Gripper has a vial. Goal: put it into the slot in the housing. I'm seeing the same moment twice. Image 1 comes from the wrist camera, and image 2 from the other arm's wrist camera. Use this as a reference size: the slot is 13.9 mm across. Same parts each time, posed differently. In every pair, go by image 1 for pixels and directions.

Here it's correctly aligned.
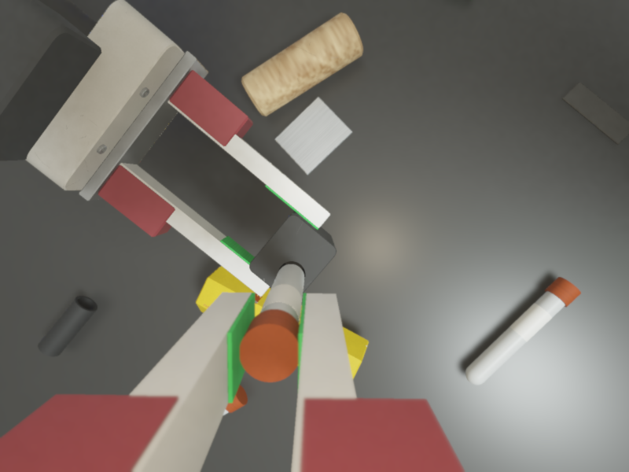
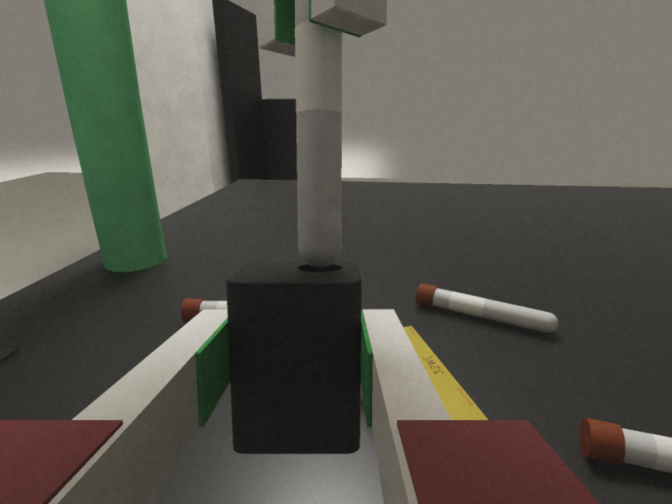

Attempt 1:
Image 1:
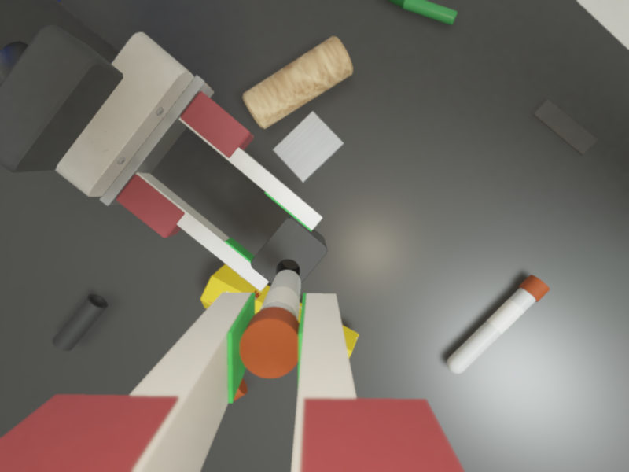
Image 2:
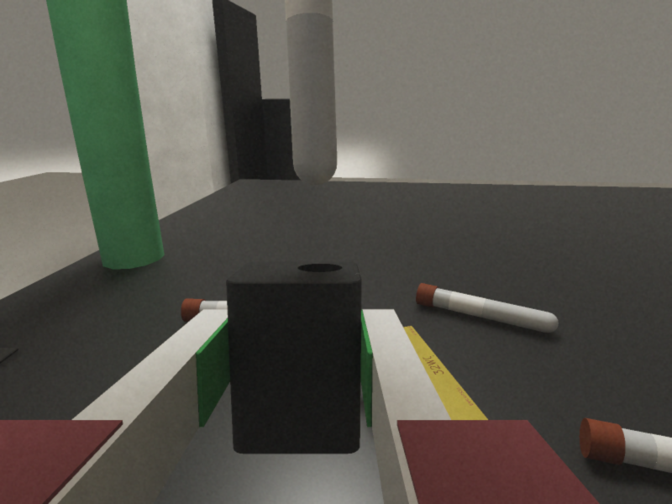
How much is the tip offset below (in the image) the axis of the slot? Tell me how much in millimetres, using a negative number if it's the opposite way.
0.0
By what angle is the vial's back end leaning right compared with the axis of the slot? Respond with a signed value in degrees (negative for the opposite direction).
+1
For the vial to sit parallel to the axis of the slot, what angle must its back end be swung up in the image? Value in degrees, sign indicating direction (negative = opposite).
-2
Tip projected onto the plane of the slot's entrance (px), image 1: [290, 271]

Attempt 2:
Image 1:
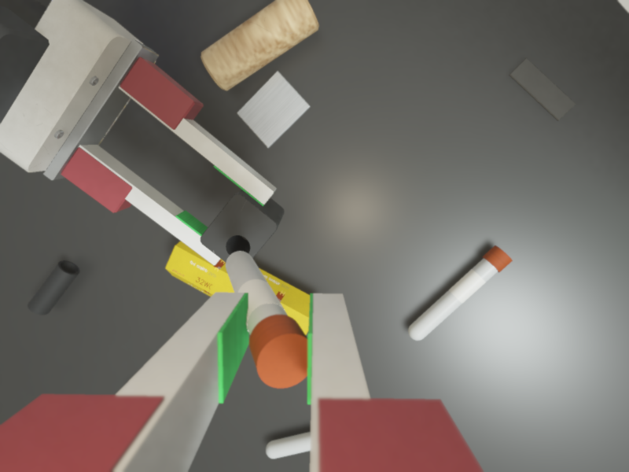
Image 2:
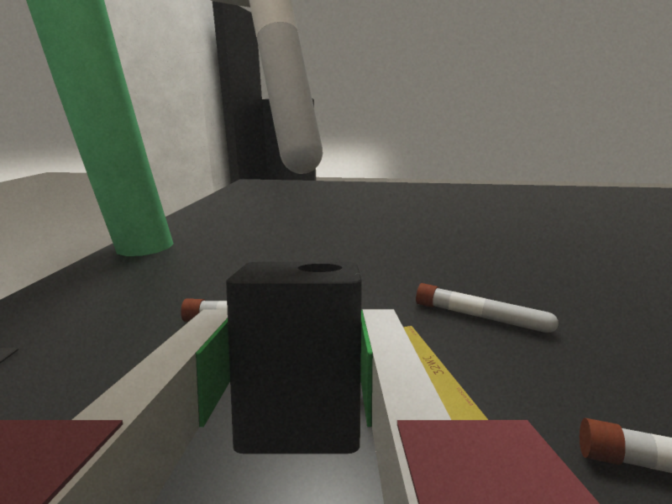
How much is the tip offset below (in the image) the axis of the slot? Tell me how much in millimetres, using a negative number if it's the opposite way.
-0.8
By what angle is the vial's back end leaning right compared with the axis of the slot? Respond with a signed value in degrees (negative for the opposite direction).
+19
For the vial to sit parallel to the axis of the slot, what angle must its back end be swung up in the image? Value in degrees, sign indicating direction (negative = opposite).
0
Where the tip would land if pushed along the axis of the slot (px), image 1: [248, 245]

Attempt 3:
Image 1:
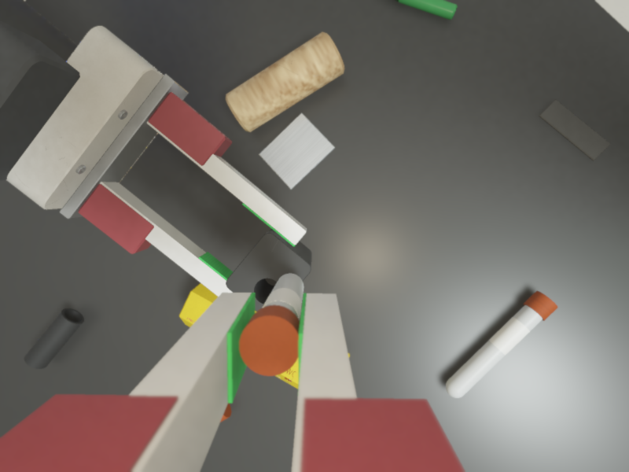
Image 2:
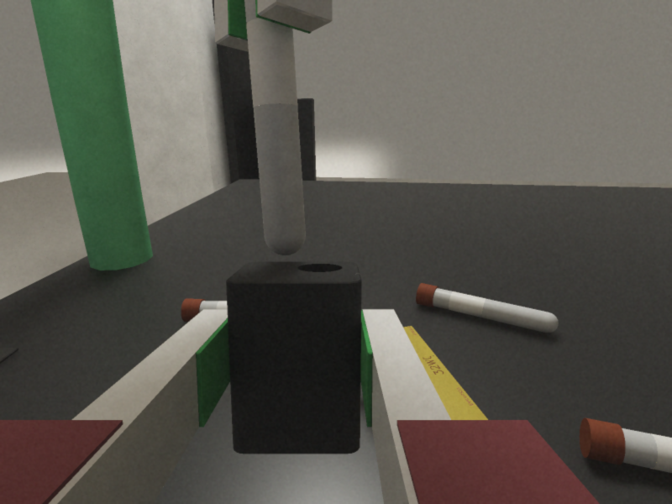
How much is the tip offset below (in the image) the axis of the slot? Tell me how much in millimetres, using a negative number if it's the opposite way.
-4.2
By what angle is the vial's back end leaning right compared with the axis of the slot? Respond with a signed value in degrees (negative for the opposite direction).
0
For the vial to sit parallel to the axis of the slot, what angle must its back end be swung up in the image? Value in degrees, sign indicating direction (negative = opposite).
-3
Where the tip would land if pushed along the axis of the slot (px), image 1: [291, 283]

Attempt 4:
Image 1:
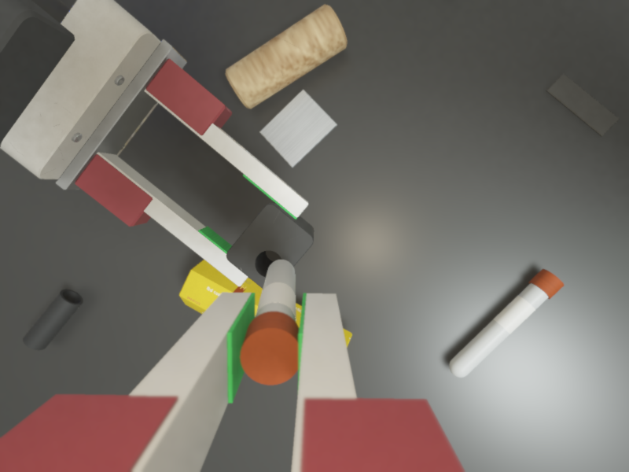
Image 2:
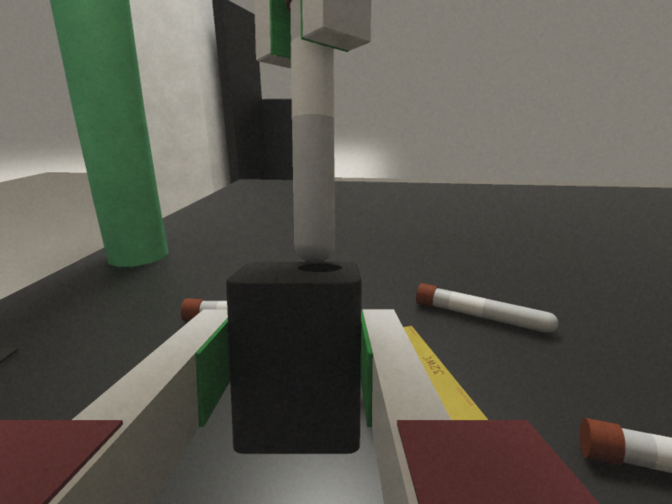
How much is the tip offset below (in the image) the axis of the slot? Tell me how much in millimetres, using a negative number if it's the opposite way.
+2.9
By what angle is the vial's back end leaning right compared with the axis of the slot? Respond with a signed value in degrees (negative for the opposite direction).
+3
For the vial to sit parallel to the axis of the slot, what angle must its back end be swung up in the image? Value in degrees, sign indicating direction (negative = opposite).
+2
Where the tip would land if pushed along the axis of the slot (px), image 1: [281, 269]
